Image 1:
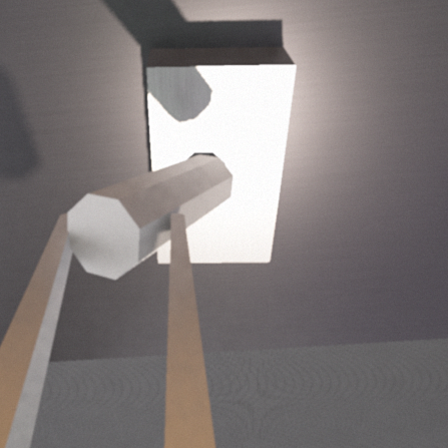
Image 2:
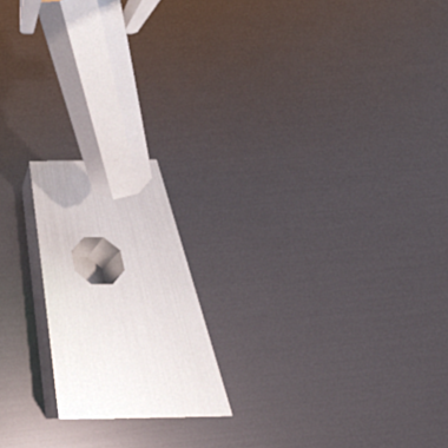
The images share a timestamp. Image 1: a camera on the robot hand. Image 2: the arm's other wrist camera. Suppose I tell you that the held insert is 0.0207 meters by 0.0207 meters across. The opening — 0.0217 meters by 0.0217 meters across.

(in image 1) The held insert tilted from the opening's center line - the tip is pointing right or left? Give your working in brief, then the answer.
Tip at (207, 182)
50 mm back along its center line: (147, 213)
If it were straight, that would be at (215, 270)
The difference has a component of 62.0 px left
At about 3.36 px/mm, that's 62.0 / 3.36 = 18.5 mm
Its tail end leans asin(18.5 / 50) = 22° that way, so its tip points right
Answer: Right
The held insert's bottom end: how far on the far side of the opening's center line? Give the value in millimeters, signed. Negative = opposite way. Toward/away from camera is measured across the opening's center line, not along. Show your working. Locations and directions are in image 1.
Image 1: tip at (207, 182), opening at (203, 171)
Image 2: tip at (119, 177), opening at (97, 260)
Let g be the gap along the axis, d the offset away from image 1's camera, and s the offset to the right in image 1
s ≈ 1.5 mm
In image 1 it looks 4.3 mm out along the axis: 0.51 g + 0.86 d - 0.01 s = 4.3
In image 2 it looks 28.9 mm out along the axis: 0.45 g - 0.57 d + 0.69 s = 28.9
Solving: g = 39.0 mm, d = -18.1 mm
Answer: -18.1
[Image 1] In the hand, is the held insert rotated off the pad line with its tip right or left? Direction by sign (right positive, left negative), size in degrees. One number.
+24
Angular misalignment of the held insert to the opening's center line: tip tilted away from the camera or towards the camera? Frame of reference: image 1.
Away
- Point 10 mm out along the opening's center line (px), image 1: (204, 182)
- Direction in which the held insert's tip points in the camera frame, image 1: [0.40, -0.23, 0.89]
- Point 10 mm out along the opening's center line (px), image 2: (104, 252)
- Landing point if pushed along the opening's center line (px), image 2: (90, 221)
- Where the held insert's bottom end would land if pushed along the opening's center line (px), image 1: (203, 137)
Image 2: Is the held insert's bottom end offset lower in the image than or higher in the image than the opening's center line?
Higher
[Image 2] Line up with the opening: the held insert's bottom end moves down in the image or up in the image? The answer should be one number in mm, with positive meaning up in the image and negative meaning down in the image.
-18.5
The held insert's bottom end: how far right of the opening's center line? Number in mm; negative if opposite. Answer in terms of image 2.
-0.4
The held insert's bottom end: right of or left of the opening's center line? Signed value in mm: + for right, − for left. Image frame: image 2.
-0.4
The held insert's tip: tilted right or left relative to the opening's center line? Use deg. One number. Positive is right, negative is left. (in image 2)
+24
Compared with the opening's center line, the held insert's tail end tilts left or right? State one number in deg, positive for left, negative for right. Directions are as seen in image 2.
+24
